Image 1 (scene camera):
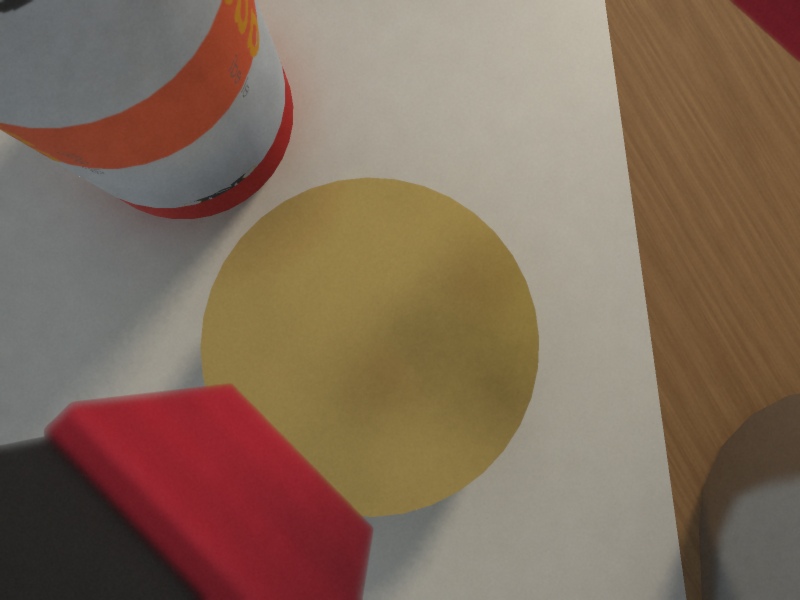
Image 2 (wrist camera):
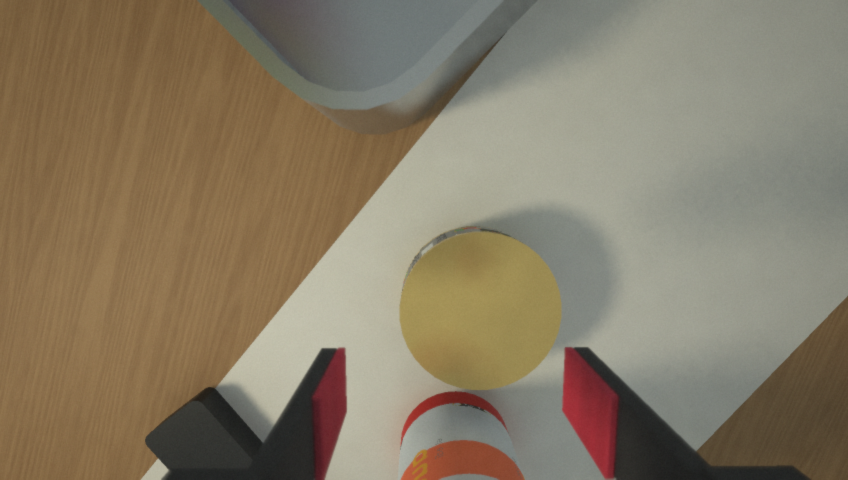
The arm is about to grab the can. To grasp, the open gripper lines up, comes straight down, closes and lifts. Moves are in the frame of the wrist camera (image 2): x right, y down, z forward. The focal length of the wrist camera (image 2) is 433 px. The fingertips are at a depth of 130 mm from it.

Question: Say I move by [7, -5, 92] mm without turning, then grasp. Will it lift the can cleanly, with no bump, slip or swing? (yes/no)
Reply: no

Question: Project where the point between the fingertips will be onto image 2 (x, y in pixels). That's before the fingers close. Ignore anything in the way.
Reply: [455, 312]

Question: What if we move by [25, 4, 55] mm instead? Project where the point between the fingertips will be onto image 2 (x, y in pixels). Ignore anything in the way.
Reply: [504, 346]

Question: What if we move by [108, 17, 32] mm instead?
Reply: [736, 397]

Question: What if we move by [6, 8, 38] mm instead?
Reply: [463, 367]

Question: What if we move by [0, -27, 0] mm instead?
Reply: [454, 287]
